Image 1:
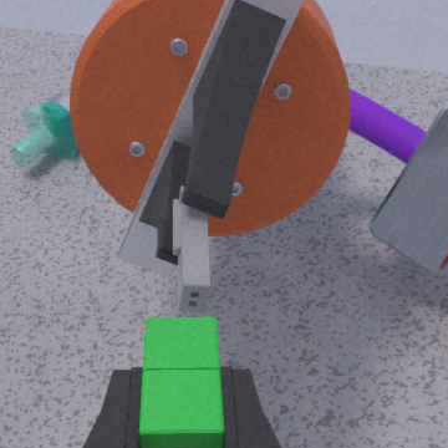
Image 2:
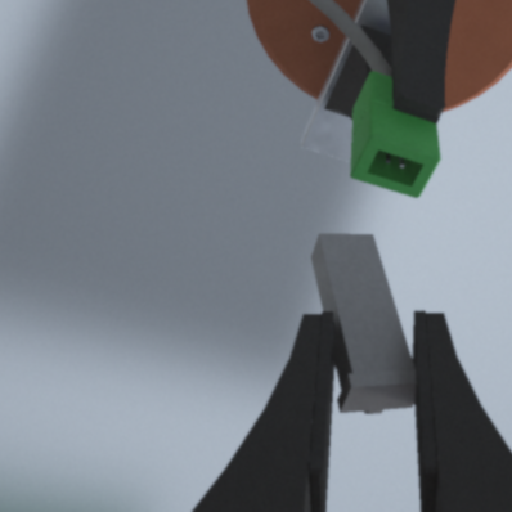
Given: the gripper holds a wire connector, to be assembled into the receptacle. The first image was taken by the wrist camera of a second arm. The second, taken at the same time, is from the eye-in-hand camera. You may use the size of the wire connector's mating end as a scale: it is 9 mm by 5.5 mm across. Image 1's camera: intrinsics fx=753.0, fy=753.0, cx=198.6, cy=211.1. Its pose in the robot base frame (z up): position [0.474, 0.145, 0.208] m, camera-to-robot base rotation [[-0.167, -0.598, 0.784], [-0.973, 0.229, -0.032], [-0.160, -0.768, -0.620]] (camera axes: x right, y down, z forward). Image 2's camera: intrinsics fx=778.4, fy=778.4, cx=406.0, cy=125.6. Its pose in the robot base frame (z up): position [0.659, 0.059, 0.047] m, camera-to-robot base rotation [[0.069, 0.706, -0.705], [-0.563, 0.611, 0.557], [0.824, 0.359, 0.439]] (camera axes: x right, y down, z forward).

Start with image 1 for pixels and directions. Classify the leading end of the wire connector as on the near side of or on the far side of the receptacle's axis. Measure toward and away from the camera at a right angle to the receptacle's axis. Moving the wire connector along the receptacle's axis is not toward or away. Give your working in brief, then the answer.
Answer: Image 1: tip at (193, 299), receptacle at (181, 351)
Image 2: tip at (341, 244), receptacle at (395, 168)
Let g be the gap along the axis, d the offset away from image 1's camera, and s the offset to the right in image 1
s ≈ 2.4 mm
In image 1 it looks 10.3 mm out along the axis: 0.67 g - 0.75 d + 0.01 s = 10.3
In image 2 it looks -8.9 mm across the axis (right is positive): -0.9 d + 0.43 s = -8.9
Solving: g = 27.7 mm, d = 11.0 mm
So: far side
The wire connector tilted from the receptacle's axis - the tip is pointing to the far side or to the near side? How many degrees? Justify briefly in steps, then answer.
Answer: Tip at (193, 299)
20 mm back along its center line: (192, 227)
If it were straight, that would be at (192, 244)
The difference has a component of 18.8 px to the near side
At about 3.74 px/mm, that's 18.8 / 3.74 = 5.0 mm
Its tail end leans asin(5.0 / 20) = 14° that way, so its tip points to the far side
So: far side, 14°
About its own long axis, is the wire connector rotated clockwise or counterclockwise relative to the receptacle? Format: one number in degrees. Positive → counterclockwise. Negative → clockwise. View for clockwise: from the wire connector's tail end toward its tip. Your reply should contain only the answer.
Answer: 6
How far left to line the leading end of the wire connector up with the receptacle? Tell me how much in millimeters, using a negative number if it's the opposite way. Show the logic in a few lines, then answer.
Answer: Tip at (193, 299), receptacle at (181, 351)
Gap along the axis ≈ 27.8 mm
Pushed straight in, it lands at (196, 399)
Its miss has a component of 14.2 px right
Scale that way ≈ 5.96 px/mm
Offset = 14.2 / 5.96 = 2.4 mm
So: 2.4
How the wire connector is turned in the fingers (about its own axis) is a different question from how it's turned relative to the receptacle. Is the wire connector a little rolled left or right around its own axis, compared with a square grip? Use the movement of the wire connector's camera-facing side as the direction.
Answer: left
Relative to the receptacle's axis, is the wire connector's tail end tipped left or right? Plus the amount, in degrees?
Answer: 0°
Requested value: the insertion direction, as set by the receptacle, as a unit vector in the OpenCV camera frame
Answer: [0.02, 0.52, -0.85]
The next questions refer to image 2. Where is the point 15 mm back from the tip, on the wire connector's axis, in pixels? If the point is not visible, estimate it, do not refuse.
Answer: (362, 321)
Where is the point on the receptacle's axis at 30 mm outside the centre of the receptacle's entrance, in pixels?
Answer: (399, 282)
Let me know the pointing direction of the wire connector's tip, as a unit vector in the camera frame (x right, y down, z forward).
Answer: [-0.26, -0.64, 0.73]
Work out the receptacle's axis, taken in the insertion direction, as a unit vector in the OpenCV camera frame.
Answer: [-0.03, -0.57, 0.82]
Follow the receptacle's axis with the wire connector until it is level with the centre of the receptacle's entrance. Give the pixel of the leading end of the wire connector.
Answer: (347, 141)
